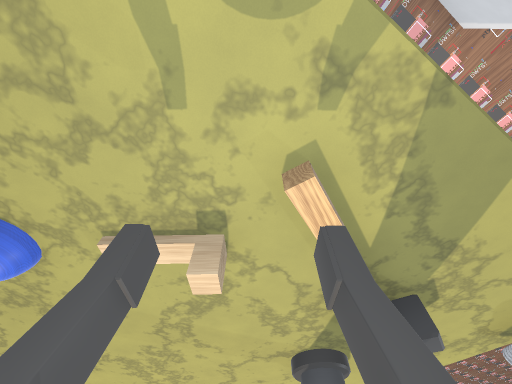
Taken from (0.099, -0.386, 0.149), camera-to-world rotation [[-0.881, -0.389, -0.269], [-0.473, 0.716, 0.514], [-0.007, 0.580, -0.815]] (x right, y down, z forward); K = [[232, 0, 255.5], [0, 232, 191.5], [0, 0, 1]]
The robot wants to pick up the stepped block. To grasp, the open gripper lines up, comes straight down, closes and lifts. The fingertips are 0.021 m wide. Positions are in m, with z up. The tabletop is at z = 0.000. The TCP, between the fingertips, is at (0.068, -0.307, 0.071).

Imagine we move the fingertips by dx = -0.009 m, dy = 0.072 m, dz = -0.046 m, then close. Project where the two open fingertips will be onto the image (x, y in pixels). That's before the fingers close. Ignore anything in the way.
(164, 254) and (260, 255)

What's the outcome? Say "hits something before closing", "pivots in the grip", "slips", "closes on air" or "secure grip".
secure grip
